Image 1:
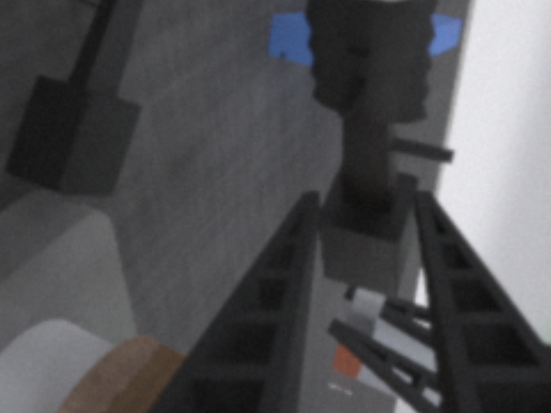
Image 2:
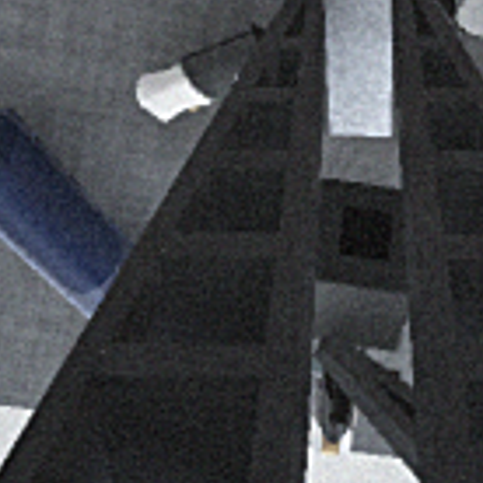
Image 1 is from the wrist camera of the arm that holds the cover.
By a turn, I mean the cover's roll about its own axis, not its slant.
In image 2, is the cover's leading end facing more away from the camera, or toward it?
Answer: toward
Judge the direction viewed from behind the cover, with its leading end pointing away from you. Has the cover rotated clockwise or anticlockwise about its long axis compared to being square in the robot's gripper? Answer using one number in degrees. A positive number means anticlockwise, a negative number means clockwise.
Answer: -18
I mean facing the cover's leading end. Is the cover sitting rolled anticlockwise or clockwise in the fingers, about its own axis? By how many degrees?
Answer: anticlockwise, 18°
